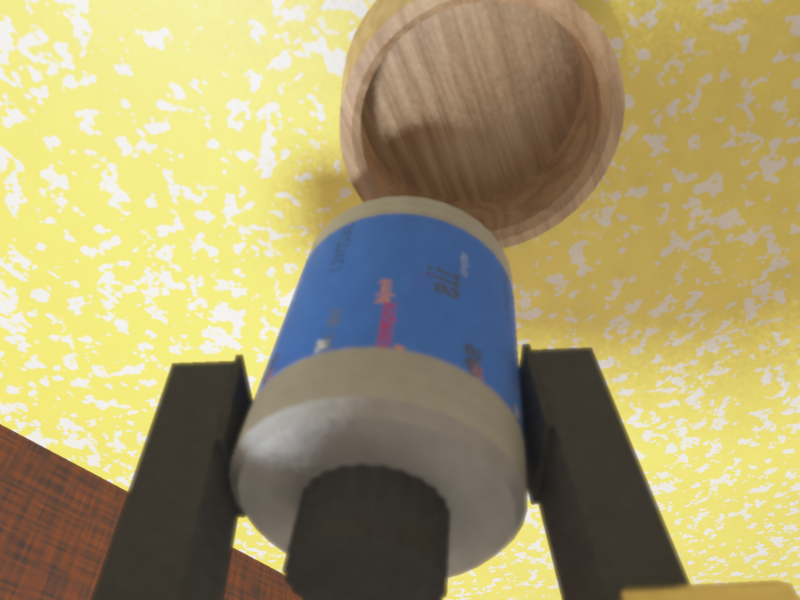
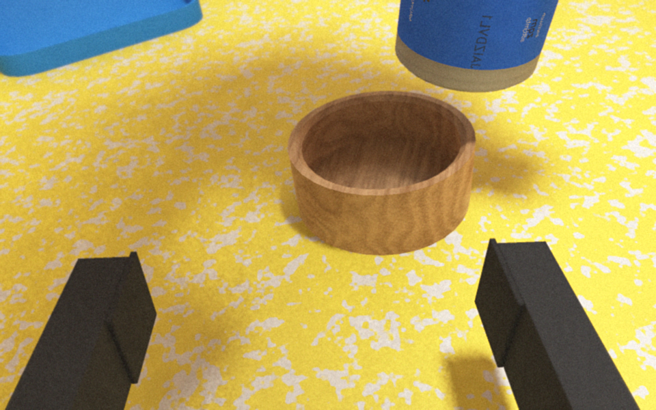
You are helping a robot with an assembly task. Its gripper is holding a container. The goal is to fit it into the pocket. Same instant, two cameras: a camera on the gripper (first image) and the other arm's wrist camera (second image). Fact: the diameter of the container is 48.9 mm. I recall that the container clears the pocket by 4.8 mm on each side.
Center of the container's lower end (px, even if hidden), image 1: (408, 282)
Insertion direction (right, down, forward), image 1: [-0.04, -0.61, 0.79]
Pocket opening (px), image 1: (481, 133)
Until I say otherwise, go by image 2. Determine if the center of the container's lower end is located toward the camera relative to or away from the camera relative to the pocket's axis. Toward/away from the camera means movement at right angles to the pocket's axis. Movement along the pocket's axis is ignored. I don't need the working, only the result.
Away
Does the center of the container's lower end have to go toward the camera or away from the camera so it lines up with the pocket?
Toward
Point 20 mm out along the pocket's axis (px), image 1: (495, 171)
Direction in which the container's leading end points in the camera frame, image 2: [-0.02, 0.71, 0.70]
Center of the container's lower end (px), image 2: (463, 57)
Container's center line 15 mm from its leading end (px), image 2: (472, 16)
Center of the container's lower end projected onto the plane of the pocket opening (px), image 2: (459, 112)
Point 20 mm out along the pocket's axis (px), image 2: (377, 86)
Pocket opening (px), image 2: (379, 136)
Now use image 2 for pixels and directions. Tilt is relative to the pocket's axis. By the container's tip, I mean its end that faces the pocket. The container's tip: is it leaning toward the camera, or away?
away
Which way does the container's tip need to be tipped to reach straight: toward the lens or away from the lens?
Toward the lens, by 3.5°.
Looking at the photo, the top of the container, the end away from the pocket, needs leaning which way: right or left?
left
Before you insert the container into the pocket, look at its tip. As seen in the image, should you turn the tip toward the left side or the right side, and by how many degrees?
The right side, 7.3 degrees
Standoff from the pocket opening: 22 mm
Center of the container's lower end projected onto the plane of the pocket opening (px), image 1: (404, 233)
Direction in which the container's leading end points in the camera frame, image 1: [0.10, -0.61, 0.79]
